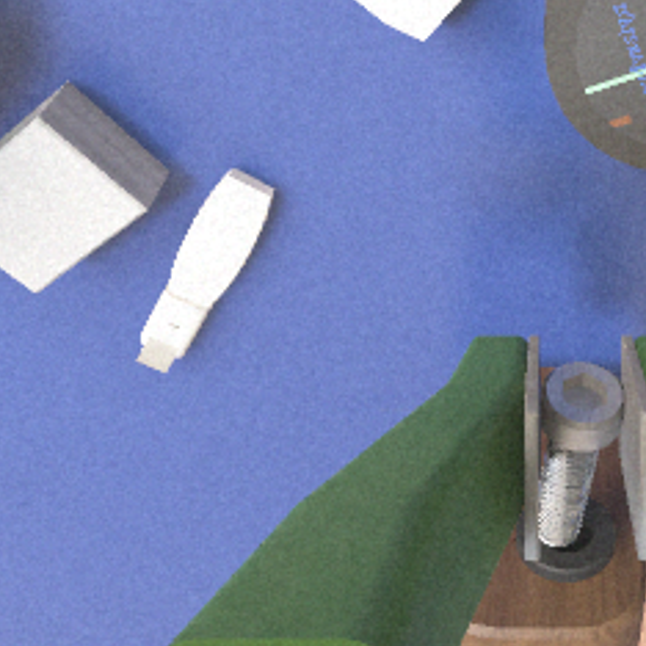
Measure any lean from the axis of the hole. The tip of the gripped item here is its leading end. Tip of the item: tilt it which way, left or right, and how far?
5° to the right
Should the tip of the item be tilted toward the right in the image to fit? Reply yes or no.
yes
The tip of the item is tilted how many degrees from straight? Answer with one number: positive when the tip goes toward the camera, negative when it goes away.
-7°
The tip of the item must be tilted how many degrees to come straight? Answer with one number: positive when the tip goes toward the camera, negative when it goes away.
+7°
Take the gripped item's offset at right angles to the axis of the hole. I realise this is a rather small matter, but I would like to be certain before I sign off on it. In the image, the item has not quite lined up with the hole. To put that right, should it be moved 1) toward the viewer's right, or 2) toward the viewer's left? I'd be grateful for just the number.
1
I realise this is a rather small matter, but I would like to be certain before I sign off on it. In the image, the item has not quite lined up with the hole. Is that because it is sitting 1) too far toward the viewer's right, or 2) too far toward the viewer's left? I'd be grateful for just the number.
2
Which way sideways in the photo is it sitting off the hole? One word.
left
